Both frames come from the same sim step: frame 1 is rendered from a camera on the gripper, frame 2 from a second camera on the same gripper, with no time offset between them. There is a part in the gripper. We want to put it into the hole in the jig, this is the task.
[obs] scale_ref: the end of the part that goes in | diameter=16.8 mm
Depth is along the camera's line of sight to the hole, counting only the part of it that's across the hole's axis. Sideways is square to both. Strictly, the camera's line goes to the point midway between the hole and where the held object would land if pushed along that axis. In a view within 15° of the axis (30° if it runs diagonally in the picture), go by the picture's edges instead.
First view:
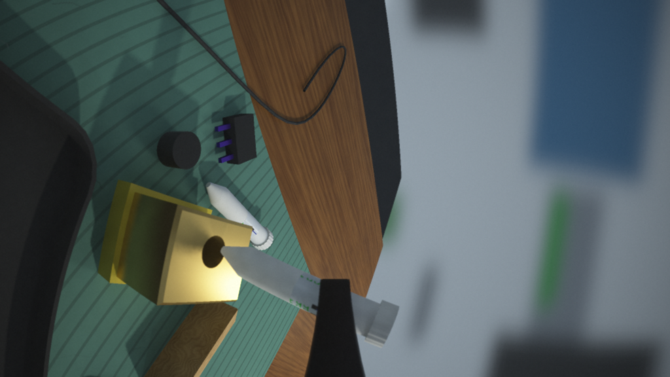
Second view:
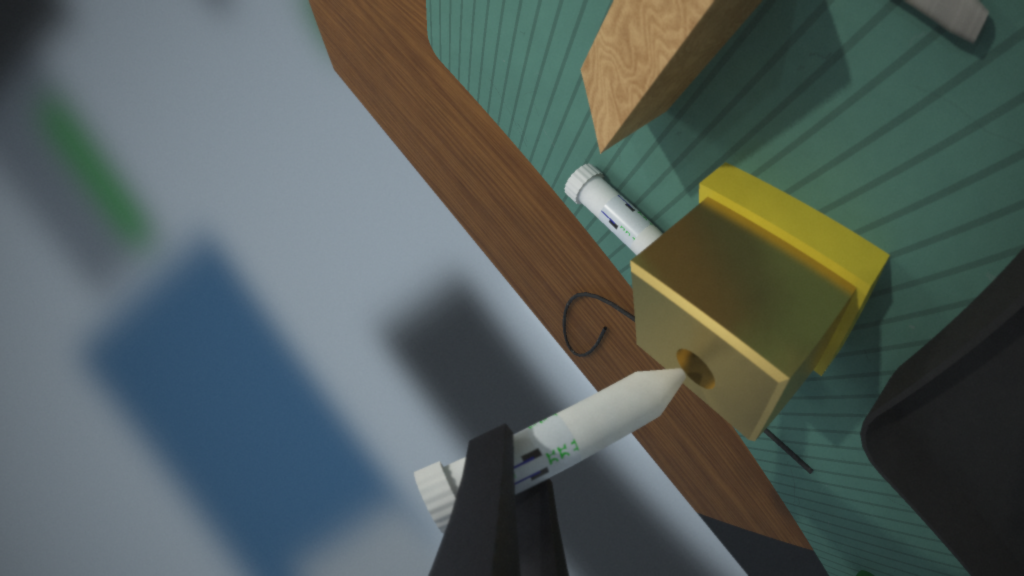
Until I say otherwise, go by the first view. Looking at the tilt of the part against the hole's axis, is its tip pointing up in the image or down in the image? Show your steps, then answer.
Tip at (223, 249)
50 mm back along its center line: (306, 291)
If it were straight, that would be at (306, 275)
The difference has a component of 16.3 px down in the image
At about 2.15 px/mm, that's 16.3 / 2.15 = 7.6 mm
Its tail end leans asin(7.6 / 50) = 9° that way, so its tip points up in the image
So: up
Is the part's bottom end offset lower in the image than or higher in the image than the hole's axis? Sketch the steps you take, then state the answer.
Tip at (223, 249), hole at (213, 252)
Gap along the axis ≈ 3.4 mm
Pushed straight in, it lands at (218, 248)
Its miss has a component of 5.4 px up in the image
Scale that way ≈ 1.87 px/mm
Offset = 5.4 / 1.87 = 2.9 mm
So: higher
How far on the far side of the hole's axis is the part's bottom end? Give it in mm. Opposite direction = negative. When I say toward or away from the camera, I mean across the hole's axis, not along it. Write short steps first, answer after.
The first view: tip at (223, 249), hole at (213, 252)
The second view: tip at (681, 373), hole at (695, 369)
Let g be the gap along the axis, d the offset away from the first view's camera, and s the offset downward in the first view
s ≈ -2.9 mm
In the first view it looks 4.3 mm out along the axis: 0.75 g + 0.67 d + 0.01 s = 4.3
In the second view it looks -2.2 mm across the axis (down is positive): -0.99 d - 0.17 s = -2.2
Solving: g = 3.3 mm, d = 2.7 mm
So: 2.7
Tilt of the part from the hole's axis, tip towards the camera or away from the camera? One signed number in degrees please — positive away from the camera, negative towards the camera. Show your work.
If it were straight, the part would be seen about 50° from end-on
It's seen about 60° from end-on
Its tail end leans 60 - 50 = 10° away from the camera, so its tip points towards the camera
So: -10
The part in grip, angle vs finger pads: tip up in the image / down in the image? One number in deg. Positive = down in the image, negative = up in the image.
-13
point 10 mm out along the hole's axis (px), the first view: (227, 257)
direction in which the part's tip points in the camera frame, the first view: [-0.91, -0.33, 0.26]
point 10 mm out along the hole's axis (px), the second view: (675, 388)
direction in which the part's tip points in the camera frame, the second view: [0.89, -0.38, 0.24]
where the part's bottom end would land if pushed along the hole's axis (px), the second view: (688, 367)
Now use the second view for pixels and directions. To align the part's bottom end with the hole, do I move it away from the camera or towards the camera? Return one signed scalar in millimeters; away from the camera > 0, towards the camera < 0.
-3.3
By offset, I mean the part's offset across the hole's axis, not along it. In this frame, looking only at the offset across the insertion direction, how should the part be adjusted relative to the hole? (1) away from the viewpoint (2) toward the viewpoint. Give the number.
2
